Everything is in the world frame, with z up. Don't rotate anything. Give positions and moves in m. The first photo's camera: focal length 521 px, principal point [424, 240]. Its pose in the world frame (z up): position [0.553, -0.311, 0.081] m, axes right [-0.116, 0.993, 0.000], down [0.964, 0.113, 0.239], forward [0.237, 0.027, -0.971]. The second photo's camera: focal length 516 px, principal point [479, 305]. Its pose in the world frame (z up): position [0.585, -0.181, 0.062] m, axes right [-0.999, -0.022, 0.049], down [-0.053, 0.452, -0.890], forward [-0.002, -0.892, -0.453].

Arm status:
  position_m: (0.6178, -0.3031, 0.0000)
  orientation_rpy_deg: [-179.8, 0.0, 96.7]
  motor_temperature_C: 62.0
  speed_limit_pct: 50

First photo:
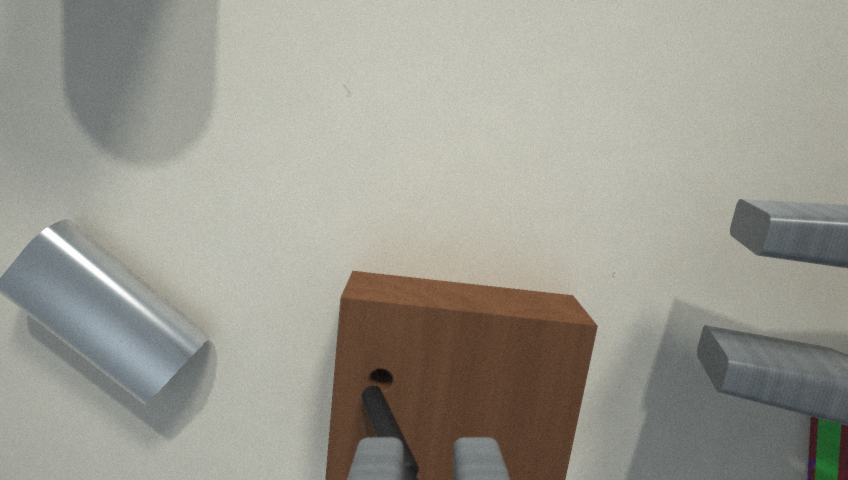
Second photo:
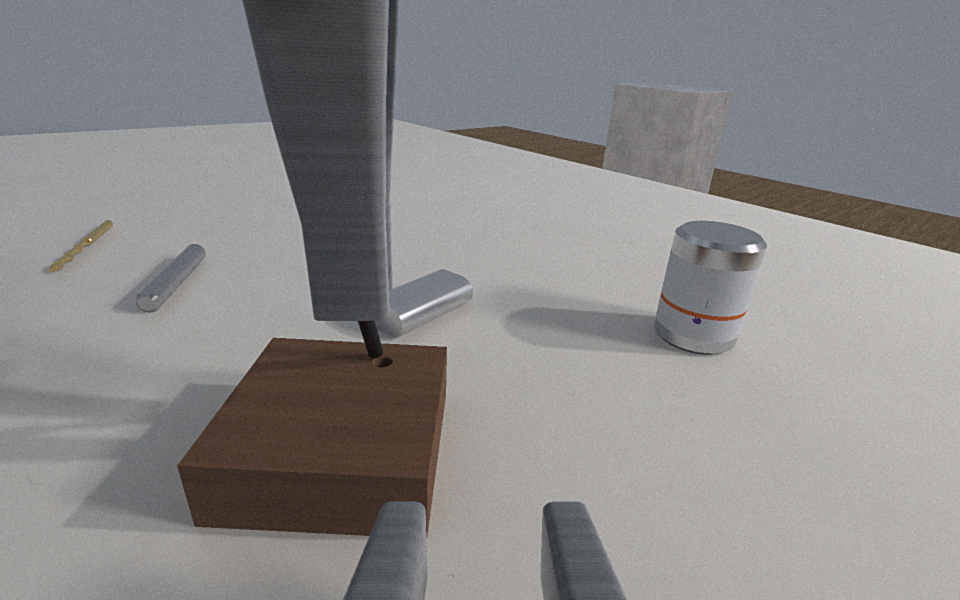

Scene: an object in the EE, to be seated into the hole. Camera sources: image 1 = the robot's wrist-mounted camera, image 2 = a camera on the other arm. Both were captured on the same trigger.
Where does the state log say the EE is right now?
(0.6178, -0.3031, 0.0000)

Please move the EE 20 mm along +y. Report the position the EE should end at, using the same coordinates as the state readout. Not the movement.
(0.6178, -0.2831, 0.0000)

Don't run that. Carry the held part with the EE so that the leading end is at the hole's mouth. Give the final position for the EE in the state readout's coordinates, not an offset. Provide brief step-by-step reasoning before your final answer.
Now at (0.6178, -0.3031, 0.0000)
Move by (-0.0024, 0.0018, -0.0017)
x: 0.6178 - 0.0024 = 0.6154
y: -0.3031 + 0.0018 = -0.3013
z: 0.0000 - 0.0017 = -0.0017
Final answer: (0.6154, -0.3013, -0.0017)
